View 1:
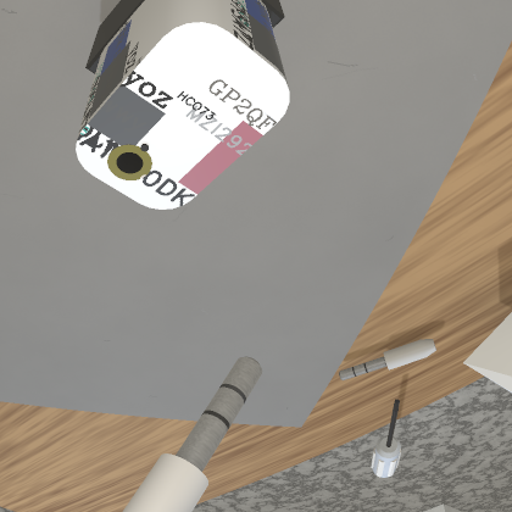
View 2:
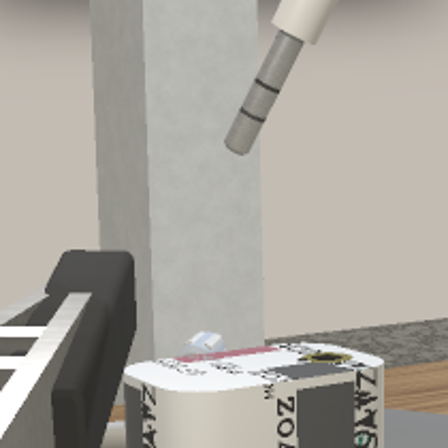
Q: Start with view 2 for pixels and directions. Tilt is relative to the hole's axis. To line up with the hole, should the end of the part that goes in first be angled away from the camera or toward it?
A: toward
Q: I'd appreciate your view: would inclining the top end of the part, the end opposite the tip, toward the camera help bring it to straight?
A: No
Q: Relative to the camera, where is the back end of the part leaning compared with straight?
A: Toward the camera
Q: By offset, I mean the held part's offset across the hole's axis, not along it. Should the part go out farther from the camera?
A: No
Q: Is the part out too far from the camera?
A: Yes
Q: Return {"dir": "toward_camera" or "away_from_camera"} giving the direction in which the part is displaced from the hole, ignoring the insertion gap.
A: {"dir": "away_from_camera"}
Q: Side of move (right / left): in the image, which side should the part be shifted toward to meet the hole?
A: Right
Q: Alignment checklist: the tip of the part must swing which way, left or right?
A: right
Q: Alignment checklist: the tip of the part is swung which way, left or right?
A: left
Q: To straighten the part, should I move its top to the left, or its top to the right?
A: Top to the left
